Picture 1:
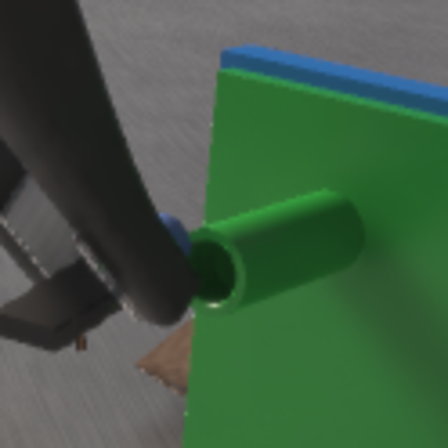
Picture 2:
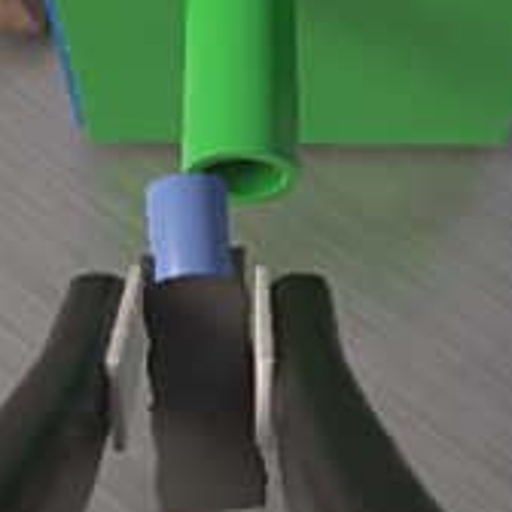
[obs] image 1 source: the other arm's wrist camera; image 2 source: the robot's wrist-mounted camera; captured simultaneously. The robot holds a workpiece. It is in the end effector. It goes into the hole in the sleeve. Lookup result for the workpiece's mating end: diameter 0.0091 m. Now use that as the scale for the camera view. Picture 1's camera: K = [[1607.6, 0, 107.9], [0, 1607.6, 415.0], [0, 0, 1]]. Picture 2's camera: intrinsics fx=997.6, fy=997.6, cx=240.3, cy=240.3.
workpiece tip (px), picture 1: [167, 239]
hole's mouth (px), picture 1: [208, 272]
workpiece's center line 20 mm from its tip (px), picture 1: [90, 289]
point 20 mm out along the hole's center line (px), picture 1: [124, 301]
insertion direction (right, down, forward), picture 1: [0.65, -0.27, 0.71]
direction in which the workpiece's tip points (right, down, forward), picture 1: [0.57, -0.43, 0.69]
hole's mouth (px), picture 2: [241, 179]
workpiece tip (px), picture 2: [186, 185]
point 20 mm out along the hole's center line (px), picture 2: [241, 343]
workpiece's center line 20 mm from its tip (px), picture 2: [201, 362]
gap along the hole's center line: 2.9 mm
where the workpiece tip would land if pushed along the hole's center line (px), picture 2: [187, 162]
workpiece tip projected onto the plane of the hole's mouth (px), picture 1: [178, 236]

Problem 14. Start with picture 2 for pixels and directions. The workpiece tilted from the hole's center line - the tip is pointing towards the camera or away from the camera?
towards

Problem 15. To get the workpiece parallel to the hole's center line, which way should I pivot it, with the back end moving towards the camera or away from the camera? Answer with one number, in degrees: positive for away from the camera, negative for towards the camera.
-9

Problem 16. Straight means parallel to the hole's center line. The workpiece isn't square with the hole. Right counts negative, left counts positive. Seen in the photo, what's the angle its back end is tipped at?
-5°

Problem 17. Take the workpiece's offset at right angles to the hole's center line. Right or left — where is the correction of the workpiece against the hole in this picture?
Right

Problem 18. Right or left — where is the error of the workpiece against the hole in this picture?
Left

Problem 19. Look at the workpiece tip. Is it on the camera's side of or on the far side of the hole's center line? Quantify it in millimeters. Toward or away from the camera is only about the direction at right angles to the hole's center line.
4.2 mm to the camera's side

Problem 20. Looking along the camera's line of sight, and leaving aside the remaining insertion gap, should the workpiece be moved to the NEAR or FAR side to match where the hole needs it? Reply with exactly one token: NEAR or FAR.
FAR
